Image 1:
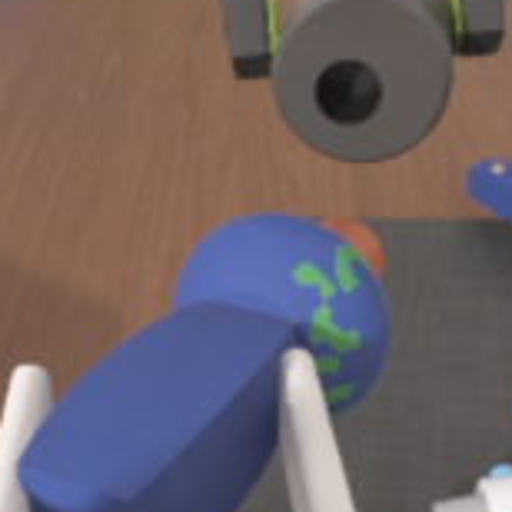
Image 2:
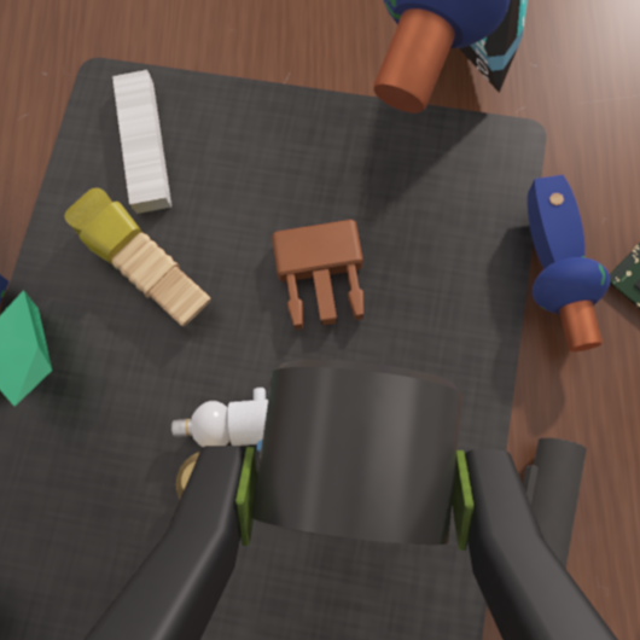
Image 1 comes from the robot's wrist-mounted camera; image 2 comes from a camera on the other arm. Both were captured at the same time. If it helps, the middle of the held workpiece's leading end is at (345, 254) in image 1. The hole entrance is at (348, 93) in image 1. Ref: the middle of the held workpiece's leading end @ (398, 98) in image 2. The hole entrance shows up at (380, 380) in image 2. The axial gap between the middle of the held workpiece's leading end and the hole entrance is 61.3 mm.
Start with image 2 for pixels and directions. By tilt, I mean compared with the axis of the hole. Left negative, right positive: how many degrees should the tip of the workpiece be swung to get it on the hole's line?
16°
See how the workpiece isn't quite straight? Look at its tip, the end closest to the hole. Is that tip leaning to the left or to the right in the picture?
Left
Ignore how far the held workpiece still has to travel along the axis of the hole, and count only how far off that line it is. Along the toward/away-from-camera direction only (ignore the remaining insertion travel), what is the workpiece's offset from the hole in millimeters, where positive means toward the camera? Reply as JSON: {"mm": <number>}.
{"mm": -2}
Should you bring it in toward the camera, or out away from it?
In toward the camera
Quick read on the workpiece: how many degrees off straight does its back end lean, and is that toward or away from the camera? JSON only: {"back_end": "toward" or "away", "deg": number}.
{"back_end": "toward", "deg": 10}
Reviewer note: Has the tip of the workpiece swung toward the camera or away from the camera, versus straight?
The tip has swung 10° away from the camera.
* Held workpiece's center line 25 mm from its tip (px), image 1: (278, 324)
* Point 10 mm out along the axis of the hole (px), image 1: (345, 112)
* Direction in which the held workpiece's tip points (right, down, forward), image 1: [0.39, -0.44, 0.81]
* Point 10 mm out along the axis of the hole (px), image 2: (385, 331)
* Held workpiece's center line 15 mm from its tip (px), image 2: (425, 32)
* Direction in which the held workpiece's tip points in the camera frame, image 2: [-0.38, 0.92, 0.04]
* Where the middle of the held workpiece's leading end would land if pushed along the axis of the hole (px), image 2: (365, 379)
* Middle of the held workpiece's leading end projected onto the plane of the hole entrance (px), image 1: (363, 100)
